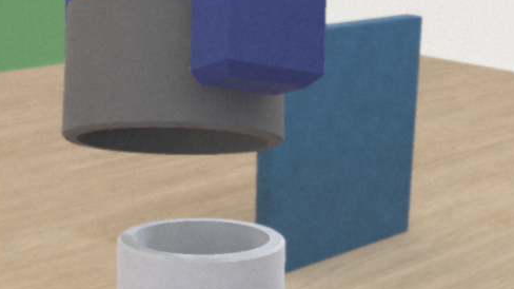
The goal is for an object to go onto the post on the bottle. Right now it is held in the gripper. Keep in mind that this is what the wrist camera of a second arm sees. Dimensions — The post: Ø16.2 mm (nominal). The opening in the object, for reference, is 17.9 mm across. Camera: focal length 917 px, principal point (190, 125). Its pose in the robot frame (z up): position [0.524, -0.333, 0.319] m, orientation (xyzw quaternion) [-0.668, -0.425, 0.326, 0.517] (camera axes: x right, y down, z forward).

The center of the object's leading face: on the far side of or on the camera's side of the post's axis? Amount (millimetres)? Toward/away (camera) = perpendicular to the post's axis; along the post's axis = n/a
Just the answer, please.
Camera's side, 1.9 mm

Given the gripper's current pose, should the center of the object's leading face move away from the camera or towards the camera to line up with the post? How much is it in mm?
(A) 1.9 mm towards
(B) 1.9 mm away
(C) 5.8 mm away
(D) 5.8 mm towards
B

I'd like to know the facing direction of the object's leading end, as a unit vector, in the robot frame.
[0.35, -0.19, -0.92]

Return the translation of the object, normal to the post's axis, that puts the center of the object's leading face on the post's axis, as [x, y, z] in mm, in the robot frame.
[-0.5, 3.3, -0.2]

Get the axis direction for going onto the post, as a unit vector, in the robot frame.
[0.12, -0.06, -0.99]

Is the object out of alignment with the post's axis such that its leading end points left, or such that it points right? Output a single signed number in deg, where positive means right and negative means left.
-1

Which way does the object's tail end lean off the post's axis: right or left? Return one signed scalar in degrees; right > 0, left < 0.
1

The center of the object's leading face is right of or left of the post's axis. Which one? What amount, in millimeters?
Left, 2.7 mm

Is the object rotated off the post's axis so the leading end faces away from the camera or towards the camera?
Towards

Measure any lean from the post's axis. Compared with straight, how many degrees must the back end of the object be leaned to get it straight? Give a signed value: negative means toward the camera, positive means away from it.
-16°
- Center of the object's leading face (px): (172, 142)
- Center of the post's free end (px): (201, 236)
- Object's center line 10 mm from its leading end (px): (175, 37)
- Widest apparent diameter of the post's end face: 168 px
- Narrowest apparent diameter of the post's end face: 41 px
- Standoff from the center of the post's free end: 9.5 mm
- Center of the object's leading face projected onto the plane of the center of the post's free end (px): (172, 241)
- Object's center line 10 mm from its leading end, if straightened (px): (173, 34)
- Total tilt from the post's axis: 16 degrees
